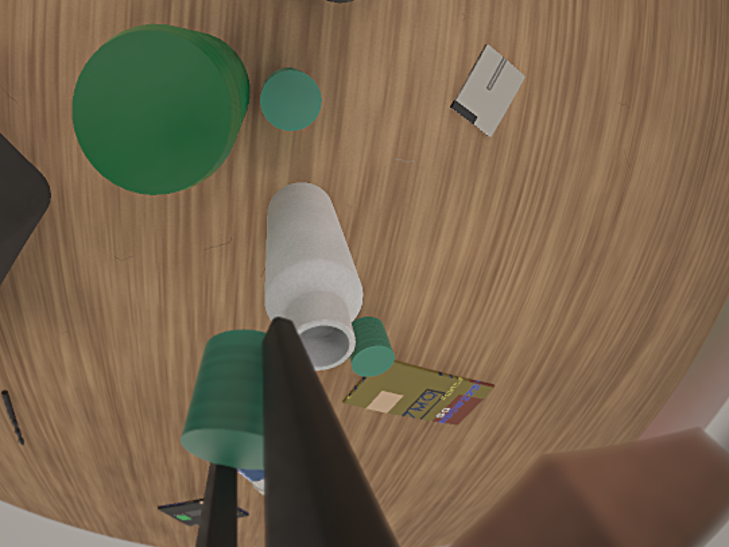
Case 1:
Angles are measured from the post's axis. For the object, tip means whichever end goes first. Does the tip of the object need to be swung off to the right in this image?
No.

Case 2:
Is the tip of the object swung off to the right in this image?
Yes.

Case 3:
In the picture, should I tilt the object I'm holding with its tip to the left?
Yes

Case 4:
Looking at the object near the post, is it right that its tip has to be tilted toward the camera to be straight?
No

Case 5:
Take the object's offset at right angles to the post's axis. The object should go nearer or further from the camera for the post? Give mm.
Further, 7 mm.

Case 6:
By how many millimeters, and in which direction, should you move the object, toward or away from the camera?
7 mm away from the camera

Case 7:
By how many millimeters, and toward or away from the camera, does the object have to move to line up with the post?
7 mm away from the camera.

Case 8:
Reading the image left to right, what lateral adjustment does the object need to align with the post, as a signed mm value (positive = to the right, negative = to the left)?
+16 mm

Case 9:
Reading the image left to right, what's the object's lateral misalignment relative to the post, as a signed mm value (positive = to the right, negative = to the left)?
-16 mm

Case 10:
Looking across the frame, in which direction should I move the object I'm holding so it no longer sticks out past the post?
To the right.
